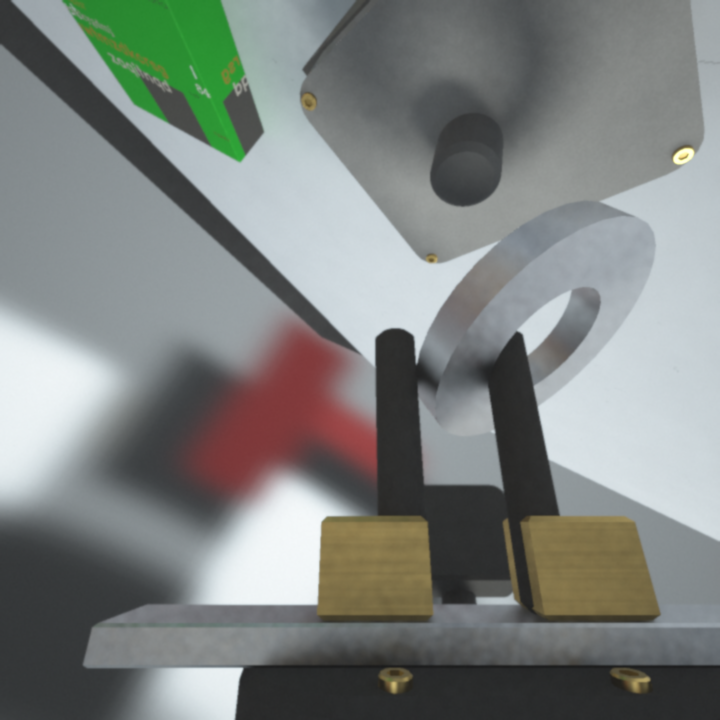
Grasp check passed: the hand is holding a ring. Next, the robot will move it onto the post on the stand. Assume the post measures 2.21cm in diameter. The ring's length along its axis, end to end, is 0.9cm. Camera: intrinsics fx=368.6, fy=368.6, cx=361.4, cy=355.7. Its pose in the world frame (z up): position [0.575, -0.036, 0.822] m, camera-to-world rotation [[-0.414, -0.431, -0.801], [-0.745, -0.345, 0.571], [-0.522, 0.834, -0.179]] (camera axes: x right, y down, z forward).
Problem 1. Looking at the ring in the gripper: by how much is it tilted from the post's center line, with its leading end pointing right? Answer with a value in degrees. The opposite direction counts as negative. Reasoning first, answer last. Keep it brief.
Leading end at (519, 326)
10 mm back along its center line: (549, 350)
If it were straight, that would be at (519, 358)
The difference has a component of 30.0 px right
At about 4.48 px/mm, that's 30.0 / 4.48 = 6.7 mm
Its rear end leans asin(6.7 / 10) = 42° that way, so its leading end points left
Final answer: -42
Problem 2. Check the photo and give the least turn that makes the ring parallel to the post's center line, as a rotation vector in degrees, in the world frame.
[-42, 0, 6]
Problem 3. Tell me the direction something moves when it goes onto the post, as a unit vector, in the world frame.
[-0.14, 0.40, -0.90]
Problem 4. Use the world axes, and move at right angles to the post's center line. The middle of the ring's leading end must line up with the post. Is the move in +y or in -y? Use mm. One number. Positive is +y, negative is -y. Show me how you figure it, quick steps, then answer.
Move right ≈ -18.2 mm, along [-0.18, -0.91, -0.38]
Move away from the camera ≈ -11.4 mm, along [-0.97, 0.11, 0.20]
y: -18.2 × -0.91 + -11.4 × 0.11 = 15.3 mm
Final answer: 15.3
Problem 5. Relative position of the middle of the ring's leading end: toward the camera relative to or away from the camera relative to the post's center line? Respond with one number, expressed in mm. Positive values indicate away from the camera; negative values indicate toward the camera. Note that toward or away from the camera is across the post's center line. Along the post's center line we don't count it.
11.4
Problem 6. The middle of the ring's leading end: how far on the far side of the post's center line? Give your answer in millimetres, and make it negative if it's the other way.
11.4
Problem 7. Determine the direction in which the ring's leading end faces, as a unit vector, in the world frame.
[-0.06, 0.92, -0.40]
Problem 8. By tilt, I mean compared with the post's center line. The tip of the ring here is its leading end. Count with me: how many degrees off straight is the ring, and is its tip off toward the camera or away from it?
6 degrees, away from the camera.
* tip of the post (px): (464, 180)
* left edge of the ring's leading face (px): (415, 385)
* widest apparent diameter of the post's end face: 60 px
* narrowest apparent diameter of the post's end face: 52 px
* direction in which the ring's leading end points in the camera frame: [-0.45, -0.62, 0.64]
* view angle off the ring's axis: 63°
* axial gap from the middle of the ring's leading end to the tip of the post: 48.3 mm
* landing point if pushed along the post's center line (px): (521, 209)
